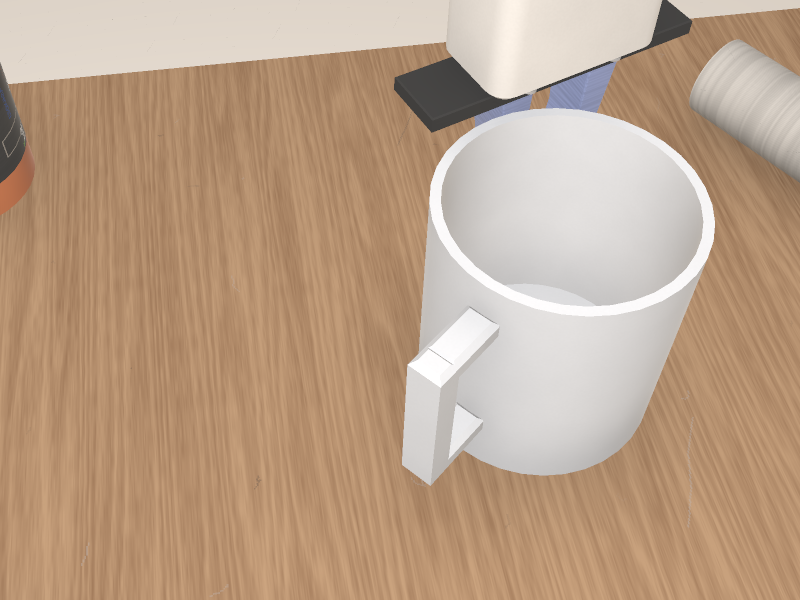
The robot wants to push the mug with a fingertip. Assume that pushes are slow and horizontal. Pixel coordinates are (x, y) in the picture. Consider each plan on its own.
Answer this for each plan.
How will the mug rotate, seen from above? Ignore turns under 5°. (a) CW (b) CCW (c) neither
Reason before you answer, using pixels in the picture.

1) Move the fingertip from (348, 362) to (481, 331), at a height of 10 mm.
Center of mass: (537, 320)
Looking along the push, its line passes 20 mm left of the center of mass.
Pushing on the left turns it clockwise.
Answer: a

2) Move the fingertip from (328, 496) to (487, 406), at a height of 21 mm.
Center of mass: (537, 320)
Looking along the push, its line passes 11 mm right of the center of mass.
Pushing on the right turns it counterclockwise.
Answer: b

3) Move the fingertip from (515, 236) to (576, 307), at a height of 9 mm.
Center of mass: (537, 320)
Looking along the push, its line passes 33 mm left of the center of mass.
Pushing on the left turns it clockwise.
Answer: a
